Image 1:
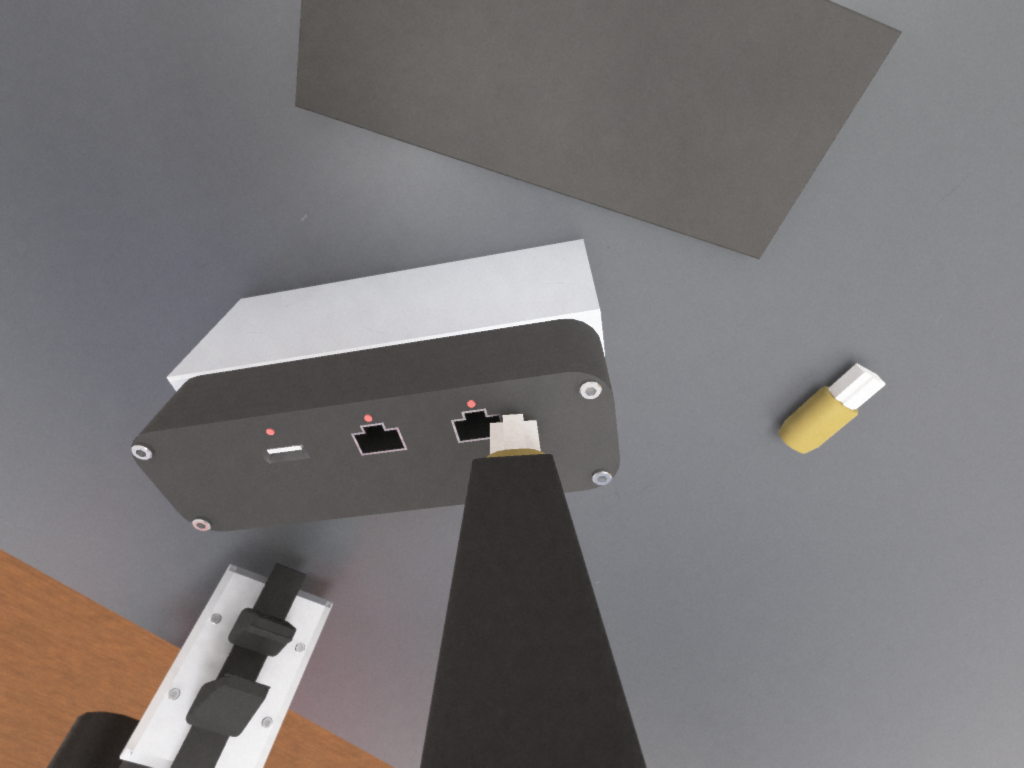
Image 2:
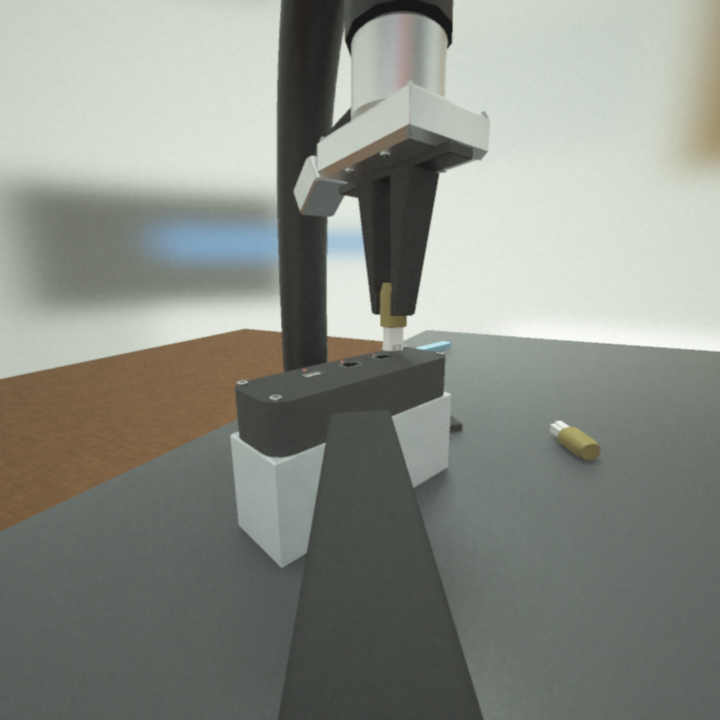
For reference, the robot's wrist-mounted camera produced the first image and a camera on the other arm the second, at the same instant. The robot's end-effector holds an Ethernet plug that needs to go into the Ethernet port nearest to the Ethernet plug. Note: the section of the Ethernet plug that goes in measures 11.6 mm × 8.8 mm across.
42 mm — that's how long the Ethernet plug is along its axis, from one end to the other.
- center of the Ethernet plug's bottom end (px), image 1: [513, 431]
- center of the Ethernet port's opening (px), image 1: [479, 428]
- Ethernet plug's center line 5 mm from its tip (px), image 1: [514, 444]
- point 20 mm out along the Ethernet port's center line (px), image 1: [472, 486]
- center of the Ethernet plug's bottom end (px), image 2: [392, 350]
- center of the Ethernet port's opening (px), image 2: [383, 356]
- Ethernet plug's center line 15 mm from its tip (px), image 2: [393, 326]
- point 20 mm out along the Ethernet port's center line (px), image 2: [383, 325]
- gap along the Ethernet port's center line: 3.0 mm
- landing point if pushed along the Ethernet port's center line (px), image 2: [392, 354]
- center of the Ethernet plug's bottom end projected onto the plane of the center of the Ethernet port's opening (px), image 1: [513, 423]
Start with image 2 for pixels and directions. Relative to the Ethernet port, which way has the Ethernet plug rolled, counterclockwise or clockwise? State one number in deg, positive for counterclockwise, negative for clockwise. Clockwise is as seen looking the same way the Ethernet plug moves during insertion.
-8
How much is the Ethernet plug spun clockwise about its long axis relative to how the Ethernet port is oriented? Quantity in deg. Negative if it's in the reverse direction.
8
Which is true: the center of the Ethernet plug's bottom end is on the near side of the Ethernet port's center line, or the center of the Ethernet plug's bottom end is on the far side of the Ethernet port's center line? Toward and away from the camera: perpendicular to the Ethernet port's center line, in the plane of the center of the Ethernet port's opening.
far side
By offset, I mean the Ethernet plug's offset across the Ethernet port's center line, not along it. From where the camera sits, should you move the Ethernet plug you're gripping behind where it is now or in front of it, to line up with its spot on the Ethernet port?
In front
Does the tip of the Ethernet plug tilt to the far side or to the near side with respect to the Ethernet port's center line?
near side
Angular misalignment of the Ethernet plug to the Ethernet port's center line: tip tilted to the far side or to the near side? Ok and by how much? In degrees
5 degrees to the near side
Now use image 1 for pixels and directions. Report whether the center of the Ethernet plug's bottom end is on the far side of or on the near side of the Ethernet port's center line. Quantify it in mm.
2.3 mm to the near side
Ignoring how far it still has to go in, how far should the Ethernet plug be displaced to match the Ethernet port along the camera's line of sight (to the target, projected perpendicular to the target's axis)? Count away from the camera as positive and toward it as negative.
+2.3 mm
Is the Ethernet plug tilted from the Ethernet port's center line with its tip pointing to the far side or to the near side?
far side
